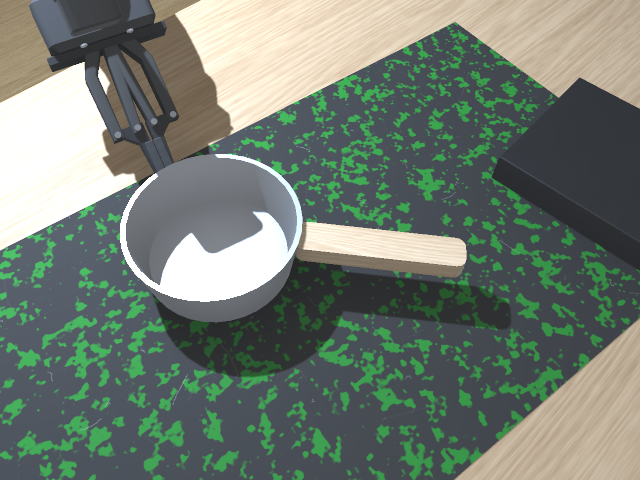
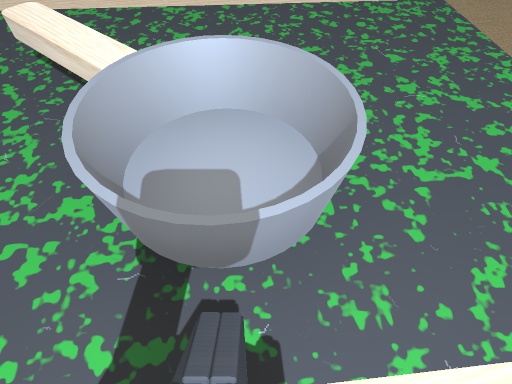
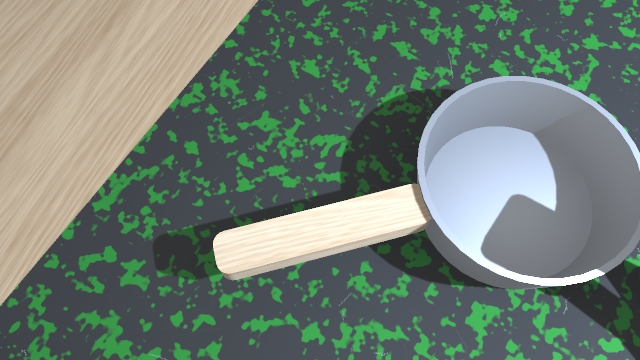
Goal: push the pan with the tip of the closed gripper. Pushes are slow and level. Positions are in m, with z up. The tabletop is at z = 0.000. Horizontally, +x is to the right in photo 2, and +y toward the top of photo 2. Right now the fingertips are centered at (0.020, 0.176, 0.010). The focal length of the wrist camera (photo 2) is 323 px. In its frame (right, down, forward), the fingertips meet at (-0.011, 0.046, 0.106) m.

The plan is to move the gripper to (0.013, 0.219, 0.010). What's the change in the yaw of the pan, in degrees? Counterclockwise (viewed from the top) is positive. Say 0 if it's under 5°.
0
